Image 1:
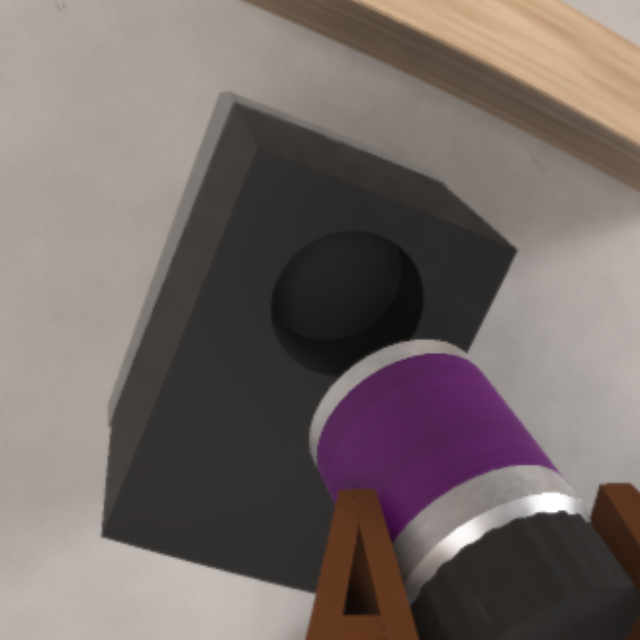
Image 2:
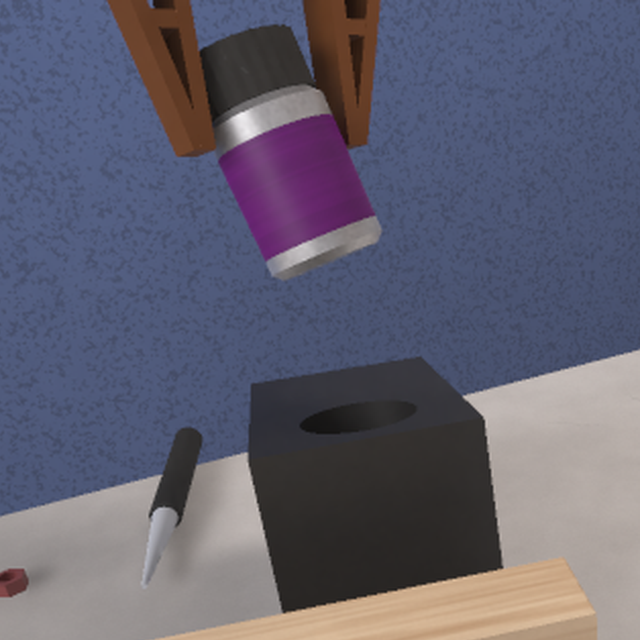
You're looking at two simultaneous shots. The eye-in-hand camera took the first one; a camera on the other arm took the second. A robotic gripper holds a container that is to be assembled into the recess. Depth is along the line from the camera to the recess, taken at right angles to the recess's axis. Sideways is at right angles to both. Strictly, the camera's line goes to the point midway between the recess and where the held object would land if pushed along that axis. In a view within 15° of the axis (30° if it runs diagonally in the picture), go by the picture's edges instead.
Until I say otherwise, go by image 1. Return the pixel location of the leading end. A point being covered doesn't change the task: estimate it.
[392, 409]

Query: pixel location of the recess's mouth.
[348, 306]

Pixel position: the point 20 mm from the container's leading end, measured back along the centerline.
[450, 501]

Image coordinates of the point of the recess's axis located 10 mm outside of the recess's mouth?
[359, 327]

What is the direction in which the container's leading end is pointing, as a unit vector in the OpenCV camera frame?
[-0.22, -0.53, 0.82]

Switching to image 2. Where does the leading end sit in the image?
[331, 261]

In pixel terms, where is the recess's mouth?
[358, 416]

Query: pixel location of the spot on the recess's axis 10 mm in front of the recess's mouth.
[351, 376]

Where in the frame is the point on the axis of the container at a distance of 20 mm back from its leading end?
[293, 177]

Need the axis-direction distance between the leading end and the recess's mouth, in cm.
3.7

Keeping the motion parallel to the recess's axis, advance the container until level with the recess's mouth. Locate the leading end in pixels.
[358, 414]

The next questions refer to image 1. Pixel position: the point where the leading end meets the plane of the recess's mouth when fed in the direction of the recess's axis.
[344, 312]

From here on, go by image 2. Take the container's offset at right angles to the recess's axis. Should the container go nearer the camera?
Yes

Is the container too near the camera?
No

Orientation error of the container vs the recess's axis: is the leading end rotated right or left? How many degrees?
15° right

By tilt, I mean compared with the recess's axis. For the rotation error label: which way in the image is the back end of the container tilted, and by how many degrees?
Left, 15°

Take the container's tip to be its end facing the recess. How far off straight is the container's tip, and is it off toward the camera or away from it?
5°, toward the camera
